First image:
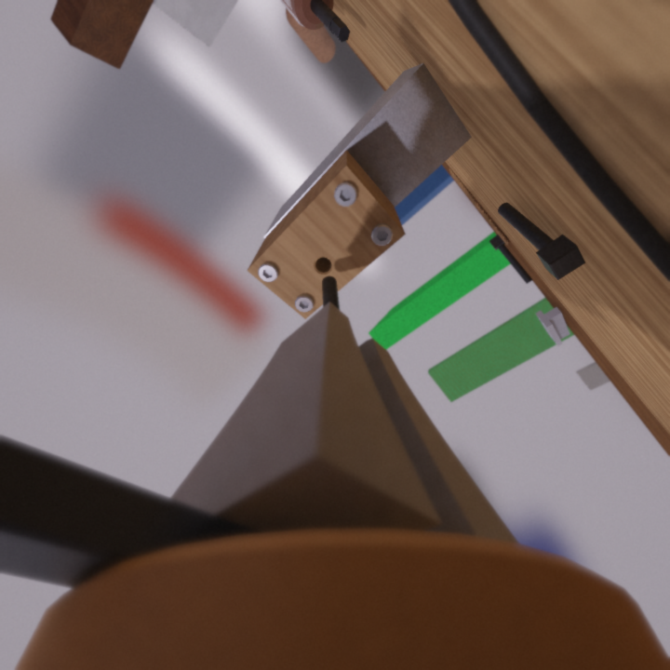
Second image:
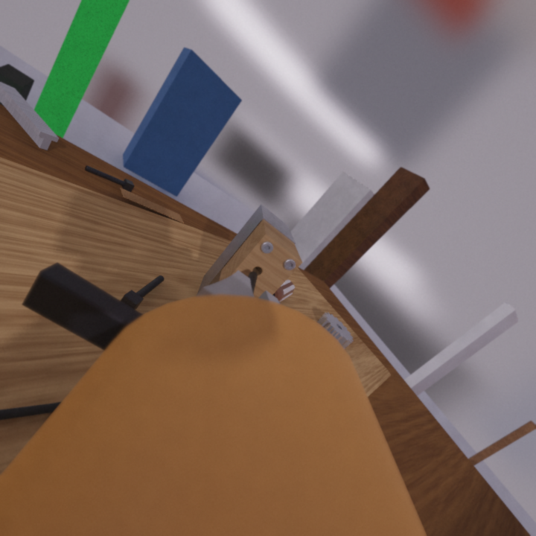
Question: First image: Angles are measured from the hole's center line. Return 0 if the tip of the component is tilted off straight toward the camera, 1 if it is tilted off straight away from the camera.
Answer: 0
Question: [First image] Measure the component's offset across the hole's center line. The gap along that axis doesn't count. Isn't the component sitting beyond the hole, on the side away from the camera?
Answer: Yes
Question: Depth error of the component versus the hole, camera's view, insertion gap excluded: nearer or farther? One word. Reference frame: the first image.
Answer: farther
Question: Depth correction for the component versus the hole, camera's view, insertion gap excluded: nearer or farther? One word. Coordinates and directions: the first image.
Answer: nearer
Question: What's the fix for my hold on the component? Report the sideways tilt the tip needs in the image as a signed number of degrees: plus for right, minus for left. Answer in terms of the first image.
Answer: 5.5°
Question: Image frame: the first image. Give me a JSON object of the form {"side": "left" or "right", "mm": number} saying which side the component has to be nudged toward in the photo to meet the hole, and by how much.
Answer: {"side": "left", "mm": 2.6}
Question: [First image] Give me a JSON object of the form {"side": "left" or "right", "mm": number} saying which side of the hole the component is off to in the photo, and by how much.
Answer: {"side": "right", "mm": 2.6}
